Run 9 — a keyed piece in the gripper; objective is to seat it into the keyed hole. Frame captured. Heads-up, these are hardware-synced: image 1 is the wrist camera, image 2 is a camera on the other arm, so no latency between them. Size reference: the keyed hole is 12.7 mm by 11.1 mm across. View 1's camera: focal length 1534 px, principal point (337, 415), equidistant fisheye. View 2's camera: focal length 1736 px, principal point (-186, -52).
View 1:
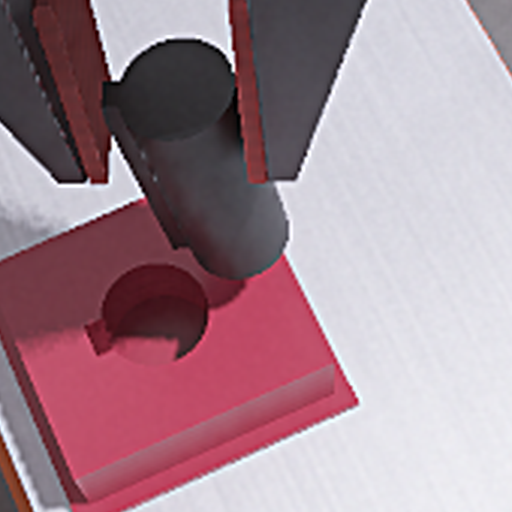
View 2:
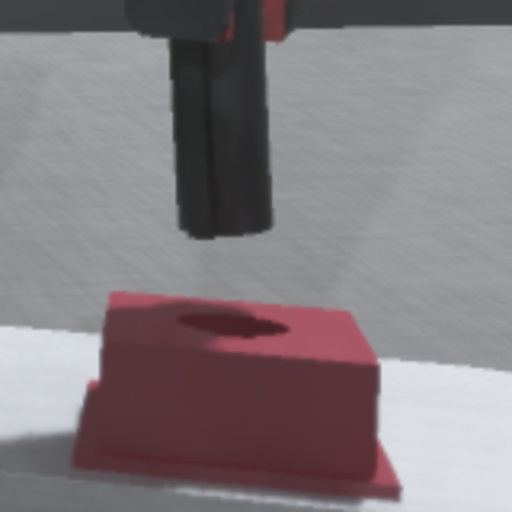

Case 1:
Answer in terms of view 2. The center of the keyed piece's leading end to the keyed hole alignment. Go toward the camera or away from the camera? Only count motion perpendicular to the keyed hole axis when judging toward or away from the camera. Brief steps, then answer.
View 2: tip at (225, 225), keyed hole at (232, 324)
View 1: tip at (239, 233), keyed hole at (154, 313)
Let g be the gap along the axis, d the offset away from view 2's camera, and s the offset to the right in view 2
s ≈ -1.2 mm
In view 2 it looks 10.1 mm out along the axis: 0.98 g + 0.17 d = 10.1
In view 1 it looks 10.2 mm across the axis (right is positive): 1.0 d + 0.08 s = 10.2
Solving: g = 8.5 mm, d = 10.3 mm
=> Toward
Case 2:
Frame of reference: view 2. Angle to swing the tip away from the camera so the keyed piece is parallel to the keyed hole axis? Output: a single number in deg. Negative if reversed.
-6
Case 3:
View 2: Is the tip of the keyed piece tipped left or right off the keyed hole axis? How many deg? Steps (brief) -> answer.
Tip at (225, 225)
10 mm back along its center line: (220, 132)
If it were straight, that would be at (229, 131)
The difference has a component of 8.7 px left
At about 9.72 px/mm, that's 8.7 / 9.72 = 0.9 mm
Its back end leans asin(0.9 / 10) = 5° that way, so its tip points right
=> 5° right
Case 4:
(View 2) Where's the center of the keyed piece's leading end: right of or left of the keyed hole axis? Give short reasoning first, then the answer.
Tip at (225, 225), keyed hole at (232, 324)
Gap along the axis ≈ 8.5 mm
Pushed straight in, it lands at (221, 305)
Its miss has a component of 11.8 px left
Scale that way ≈ 10.02 px/mm
Offset = 11.8 / 10.02 = 1.2 mm
=> Left
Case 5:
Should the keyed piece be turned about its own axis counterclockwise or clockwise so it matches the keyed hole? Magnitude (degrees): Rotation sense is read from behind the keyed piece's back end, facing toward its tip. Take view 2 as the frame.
25° counterclockwise
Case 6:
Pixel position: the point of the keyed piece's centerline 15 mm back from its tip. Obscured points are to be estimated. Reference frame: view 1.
(207, 160)
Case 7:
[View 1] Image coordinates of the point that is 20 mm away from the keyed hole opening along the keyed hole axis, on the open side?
(129, 235)
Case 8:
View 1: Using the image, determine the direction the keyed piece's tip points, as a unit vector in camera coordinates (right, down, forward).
[0.13, 0.32, 0.94]
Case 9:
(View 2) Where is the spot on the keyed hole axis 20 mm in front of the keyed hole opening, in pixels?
(241, 124)
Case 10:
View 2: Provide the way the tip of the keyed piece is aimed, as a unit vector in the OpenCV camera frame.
[0.06, 1.00, 0.06]
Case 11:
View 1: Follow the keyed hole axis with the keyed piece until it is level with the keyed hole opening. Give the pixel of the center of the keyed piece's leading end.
(244, 266)
